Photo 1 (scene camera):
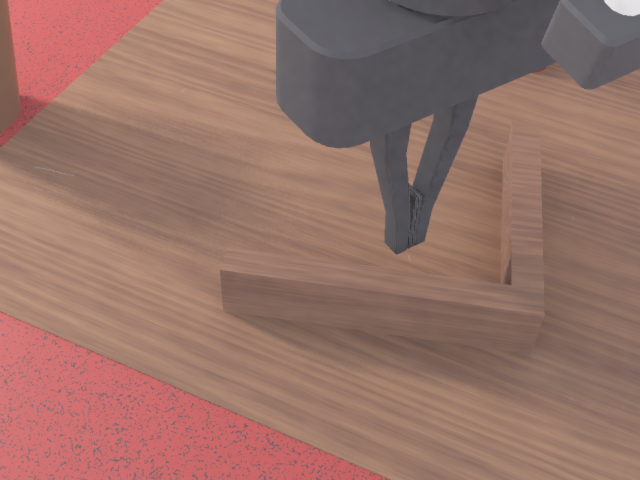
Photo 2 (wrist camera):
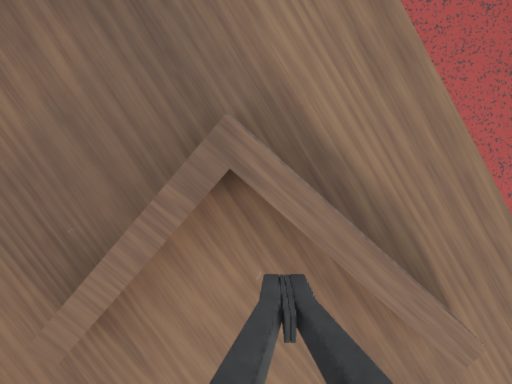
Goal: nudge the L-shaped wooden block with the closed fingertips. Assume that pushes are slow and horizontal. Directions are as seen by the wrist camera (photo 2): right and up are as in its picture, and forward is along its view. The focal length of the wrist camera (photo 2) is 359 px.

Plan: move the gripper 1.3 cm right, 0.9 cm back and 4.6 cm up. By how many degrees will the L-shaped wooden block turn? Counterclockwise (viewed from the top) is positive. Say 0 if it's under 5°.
14

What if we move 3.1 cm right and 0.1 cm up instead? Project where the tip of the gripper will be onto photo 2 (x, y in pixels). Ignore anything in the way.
(348, 282)

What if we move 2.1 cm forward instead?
(281, 275)
